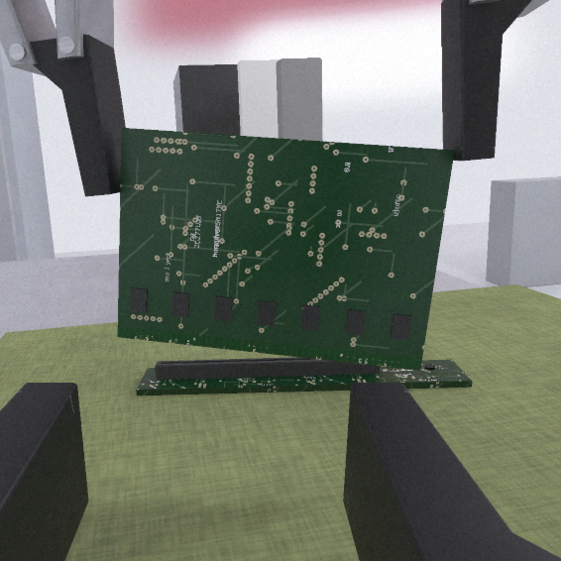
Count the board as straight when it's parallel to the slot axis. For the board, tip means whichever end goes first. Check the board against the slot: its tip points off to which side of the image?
Left
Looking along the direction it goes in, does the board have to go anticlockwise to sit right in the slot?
Yes
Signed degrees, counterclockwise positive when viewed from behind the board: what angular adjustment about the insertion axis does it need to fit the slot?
+5
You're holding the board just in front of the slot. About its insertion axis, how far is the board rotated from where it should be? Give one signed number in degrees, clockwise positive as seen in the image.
+5°
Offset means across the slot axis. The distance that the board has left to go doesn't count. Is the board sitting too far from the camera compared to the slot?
No
